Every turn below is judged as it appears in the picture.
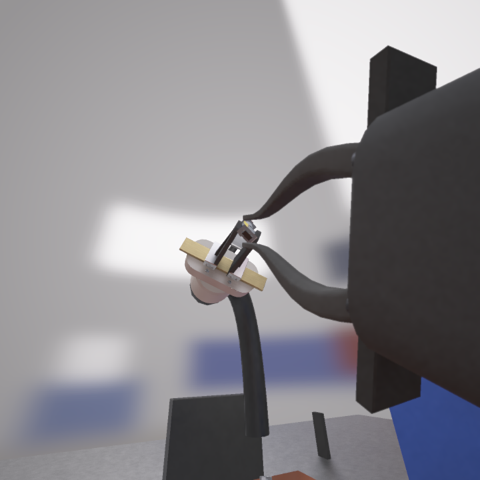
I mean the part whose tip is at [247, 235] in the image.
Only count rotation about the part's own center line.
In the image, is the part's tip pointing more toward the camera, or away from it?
toward
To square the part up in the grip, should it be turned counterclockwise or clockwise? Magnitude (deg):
19° counterclockwise
